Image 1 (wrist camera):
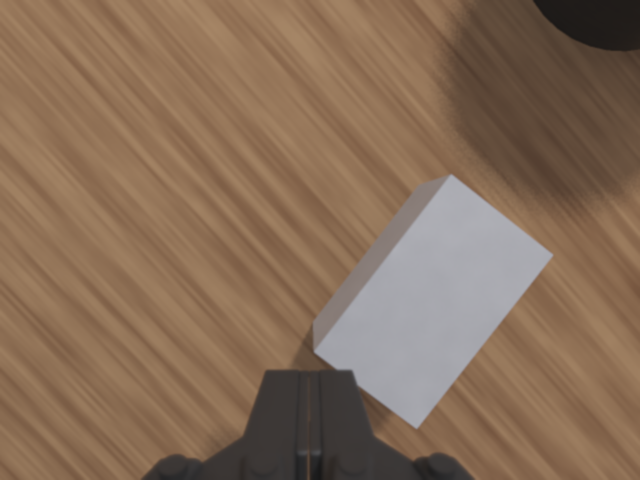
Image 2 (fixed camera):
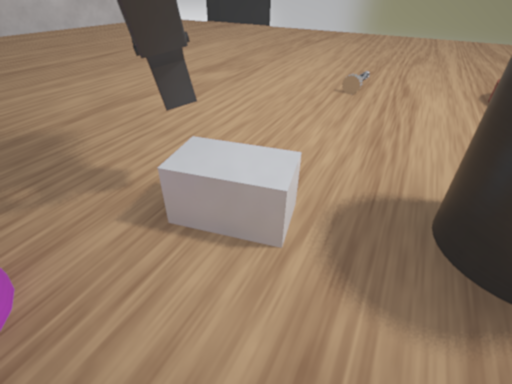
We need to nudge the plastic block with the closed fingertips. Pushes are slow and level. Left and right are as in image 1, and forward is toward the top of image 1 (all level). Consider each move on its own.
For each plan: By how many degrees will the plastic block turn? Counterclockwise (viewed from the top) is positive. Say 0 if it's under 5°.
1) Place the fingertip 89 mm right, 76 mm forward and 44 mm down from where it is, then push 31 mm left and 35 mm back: 0
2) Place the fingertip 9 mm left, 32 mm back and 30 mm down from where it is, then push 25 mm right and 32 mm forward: 0
